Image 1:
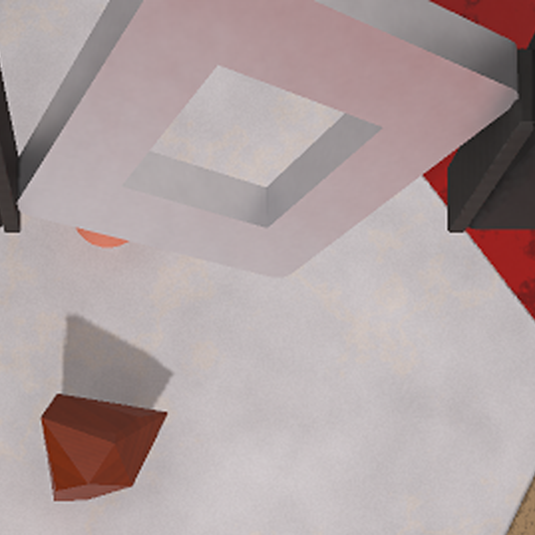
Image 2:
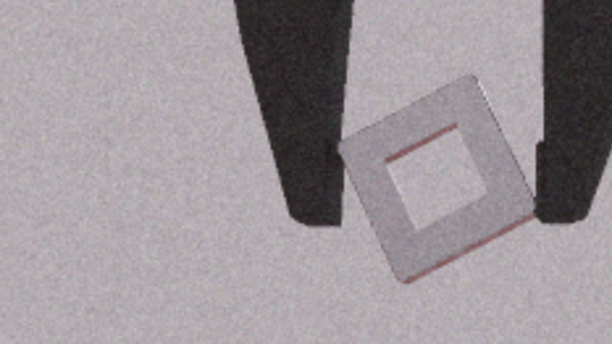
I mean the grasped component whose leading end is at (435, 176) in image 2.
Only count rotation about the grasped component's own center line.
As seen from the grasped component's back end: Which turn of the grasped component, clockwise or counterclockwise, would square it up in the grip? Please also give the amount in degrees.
27° counterclockwise
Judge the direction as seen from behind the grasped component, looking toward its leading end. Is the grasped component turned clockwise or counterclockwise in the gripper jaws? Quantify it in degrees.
27° clockwise
